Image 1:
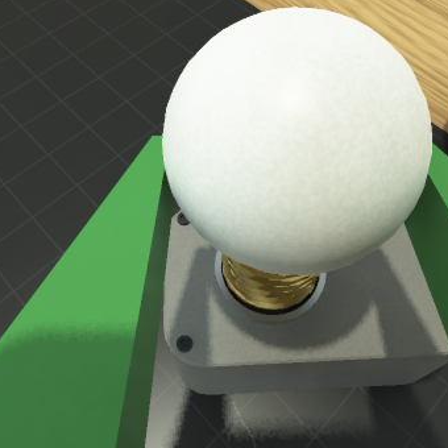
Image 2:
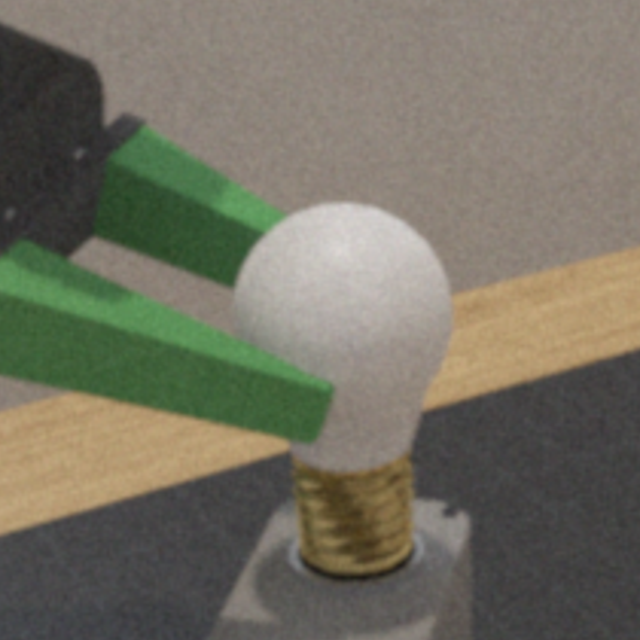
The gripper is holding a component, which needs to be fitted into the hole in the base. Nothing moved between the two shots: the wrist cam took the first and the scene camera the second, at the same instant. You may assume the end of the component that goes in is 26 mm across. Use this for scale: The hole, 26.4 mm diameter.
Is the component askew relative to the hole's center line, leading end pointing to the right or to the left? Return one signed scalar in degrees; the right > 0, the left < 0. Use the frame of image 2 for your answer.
0
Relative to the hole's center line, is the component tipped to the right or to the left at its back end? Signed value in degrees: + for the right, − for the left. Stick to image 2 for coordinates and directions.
0
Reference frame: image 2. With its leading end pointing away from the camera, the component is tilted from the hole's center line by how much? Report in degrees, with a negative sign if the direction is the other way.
0
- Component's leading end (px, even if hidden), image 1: [270, 263]
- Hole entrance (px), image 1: [270, 265]
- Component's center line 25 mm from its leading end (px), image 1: [278, 220]
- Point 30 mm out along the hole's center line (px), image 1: [280, 212]
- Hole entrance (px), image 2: [356, 550]
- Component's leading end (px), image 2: [356, 545]
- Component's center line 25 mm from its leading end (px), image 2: [350, 445]
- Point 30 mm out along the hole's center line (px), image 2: [349, 429]
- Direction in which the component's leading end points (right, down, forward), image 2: [0.02, 0.81, 0.58]
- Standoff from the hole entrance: 1.2 mm
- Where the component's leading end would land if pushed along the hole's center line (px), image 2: [357, 550]
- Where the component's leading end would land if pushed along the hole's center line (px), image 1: [269, 265]
